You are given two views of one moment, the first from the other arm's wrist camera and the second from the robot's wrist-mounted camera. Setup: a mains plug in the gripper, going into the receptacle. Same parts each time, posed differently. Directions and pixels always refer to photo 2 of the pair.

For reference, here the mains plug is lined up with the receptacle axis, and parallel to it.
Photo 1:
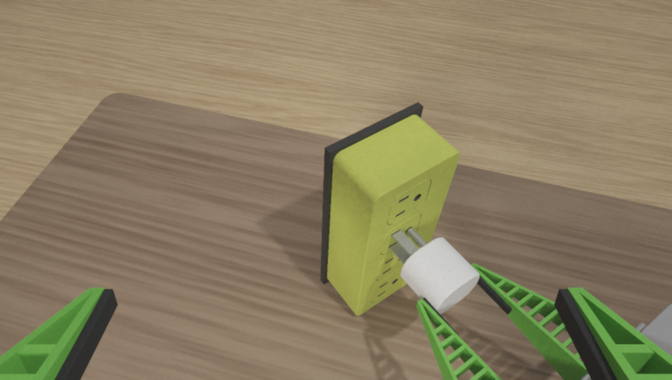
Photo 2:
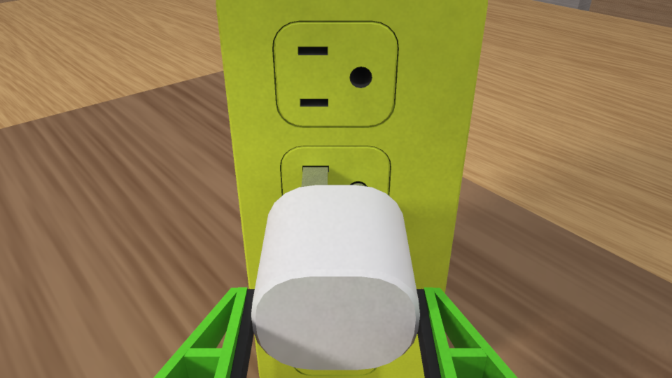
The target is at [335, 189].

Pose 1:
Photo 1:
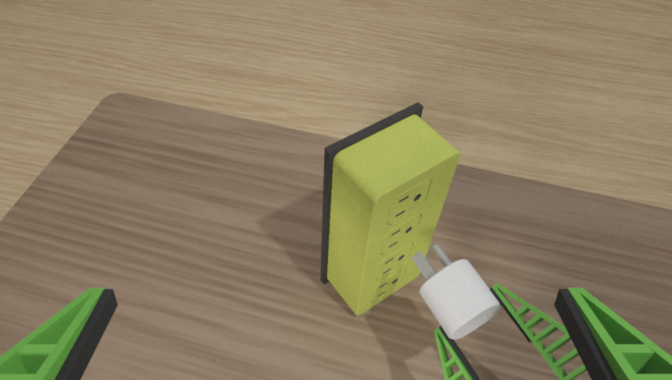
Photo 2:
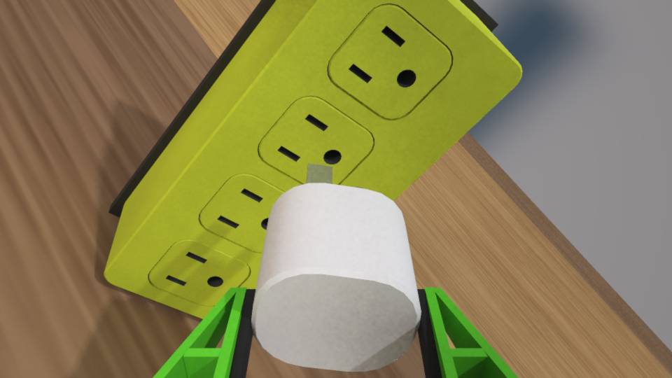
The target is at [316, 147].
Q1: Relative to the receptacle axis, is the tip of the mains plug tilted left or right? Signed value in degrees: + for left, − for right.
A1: -6.2

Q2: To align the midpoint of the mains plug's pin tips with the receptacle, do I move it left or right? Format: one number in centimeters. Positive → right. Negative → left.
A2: -0.3

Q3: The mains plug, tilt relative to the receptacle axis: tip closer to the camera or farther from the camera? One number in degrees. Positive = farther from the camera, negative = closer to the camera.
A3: 6.1

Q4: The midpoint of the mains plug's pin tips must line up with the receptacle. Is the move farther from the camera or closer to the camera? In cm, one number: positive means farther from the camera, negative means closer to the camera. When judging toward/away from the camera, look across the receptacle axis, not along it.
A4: -0.3
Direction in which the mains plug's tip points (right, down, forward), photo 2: [0.00, -0.54, 0.84]

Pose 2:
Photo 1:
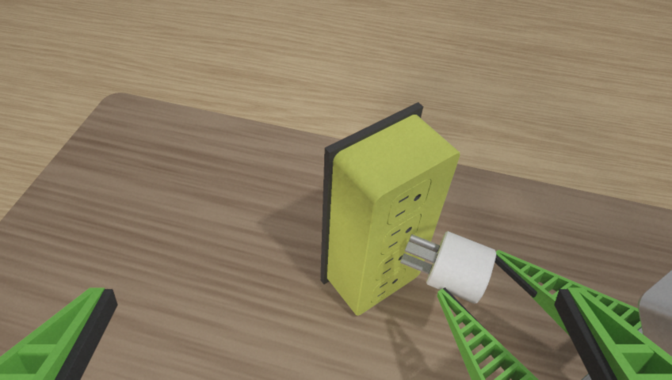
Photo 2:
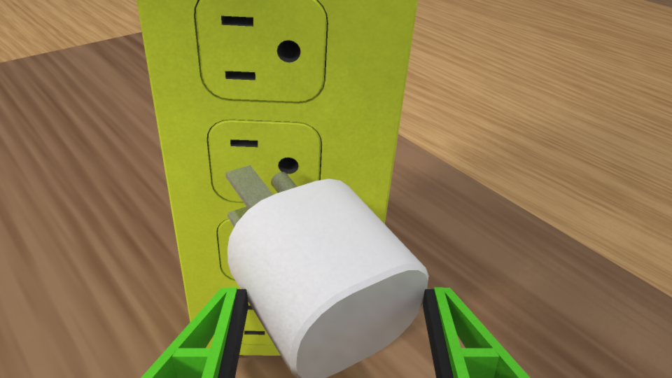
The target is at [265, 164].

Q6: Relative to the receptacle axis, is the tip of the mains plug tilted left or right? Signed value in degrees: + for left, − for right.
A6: 31.3

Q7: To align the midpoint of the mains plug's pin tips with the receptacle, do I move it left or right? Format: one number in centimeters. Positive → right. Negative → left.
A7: 0.1

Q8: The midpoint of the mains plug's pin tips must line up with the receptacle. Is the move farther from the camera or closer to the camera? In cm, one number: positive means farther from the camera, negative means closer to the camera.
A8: -0.1
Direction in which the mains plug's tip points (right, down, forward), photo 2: [-0.53, -0.57, 0.62]

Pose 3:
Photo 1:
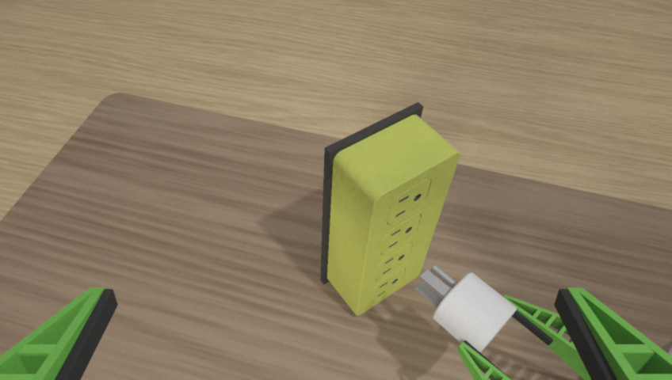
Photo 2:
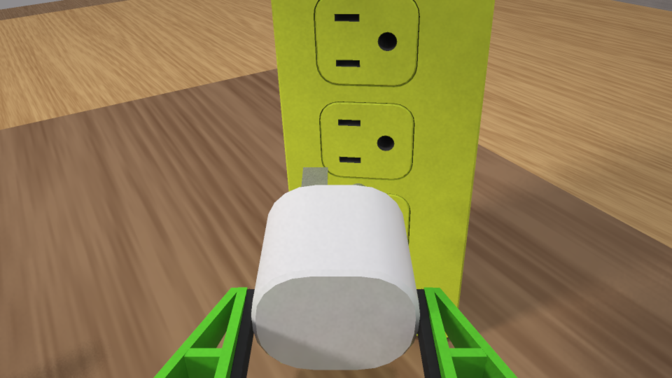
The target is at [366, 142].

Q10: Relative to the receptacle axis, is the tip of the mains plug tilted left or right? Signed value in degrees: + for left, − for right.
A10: 9.1

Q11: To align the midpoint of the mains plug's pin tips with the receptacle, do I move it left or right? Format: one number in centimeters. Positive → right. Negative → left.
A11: 0.5

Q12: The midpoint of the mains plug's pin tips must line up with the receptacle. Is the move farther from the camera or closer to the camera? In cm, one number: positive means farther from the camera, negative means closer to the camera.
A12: -0.1
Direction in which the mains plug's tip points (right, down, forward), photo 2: [0.00, -0.54, 0.84]

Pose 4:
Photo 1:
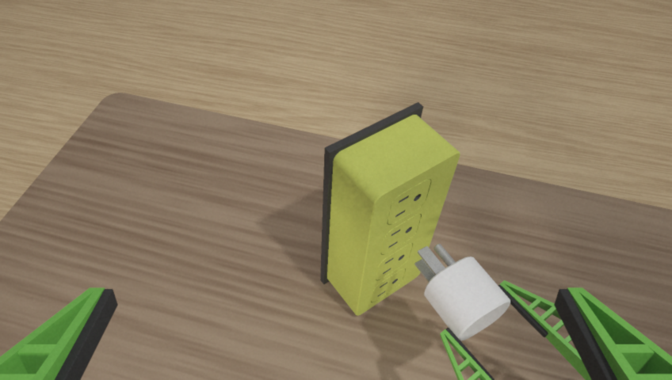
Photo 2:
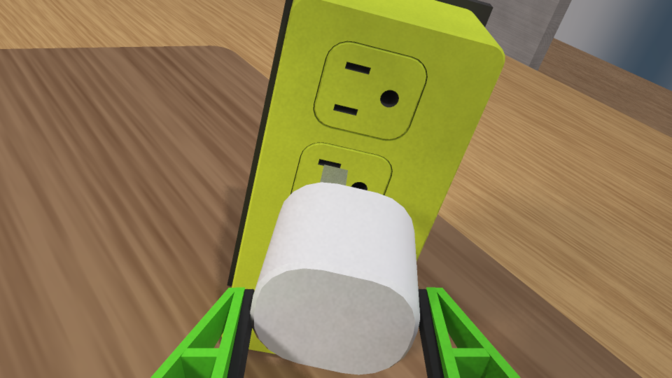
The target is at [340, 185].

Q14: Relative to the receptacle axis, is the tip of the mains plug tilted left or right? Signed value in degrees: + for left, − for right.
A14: -5.0

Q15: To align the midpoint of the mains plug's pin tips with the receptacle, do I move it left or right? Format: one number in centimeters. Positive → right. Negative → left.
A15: -0.2

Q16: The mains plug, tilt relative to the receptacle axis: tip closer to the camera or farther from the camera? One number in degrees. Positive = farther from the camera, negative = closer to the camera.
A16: 1.9

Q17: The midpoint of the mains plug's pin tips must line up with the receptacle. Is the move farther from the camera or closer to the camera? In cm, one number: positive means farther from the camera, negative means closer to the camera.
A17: 1.1
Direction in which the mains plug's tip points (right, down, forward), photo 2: [0.09, -0.51, 0.86]
